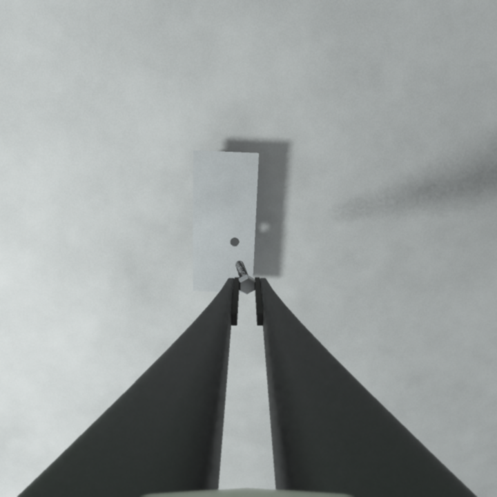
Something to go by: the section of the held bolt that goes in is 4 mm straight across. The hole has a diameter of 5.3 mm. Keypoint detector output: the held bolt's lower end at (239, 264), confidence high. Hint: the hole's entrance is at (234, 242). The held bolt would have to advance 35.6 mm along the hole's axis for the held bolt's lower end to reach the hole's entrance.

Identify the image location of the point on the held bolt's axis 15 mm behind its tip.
(243, 274)
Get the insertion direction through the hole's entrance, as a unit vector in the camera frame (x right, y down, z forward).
[0.00, -0.25, 0.97]
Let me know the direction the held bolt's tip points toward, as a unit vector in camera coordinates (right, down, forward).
[-0.13, -0.24, 0.96]
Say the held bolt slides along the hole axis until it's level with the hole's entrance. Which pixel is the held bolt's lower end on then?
(240, 245)
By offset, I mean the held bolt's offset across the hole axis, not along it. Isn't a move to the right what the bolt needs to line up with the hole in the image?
No
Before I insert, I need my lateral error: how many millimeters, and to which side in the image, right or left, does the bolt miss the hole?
3 mm, right
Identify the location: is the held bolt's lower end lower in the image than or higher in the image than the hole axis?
lower
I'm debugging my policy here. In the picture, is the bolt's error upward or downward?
Downward
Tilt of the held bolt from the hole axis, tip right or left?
left
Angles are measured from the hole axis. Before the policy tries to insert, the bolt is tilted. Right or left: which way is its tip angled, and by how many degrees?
Left, 7 degrees
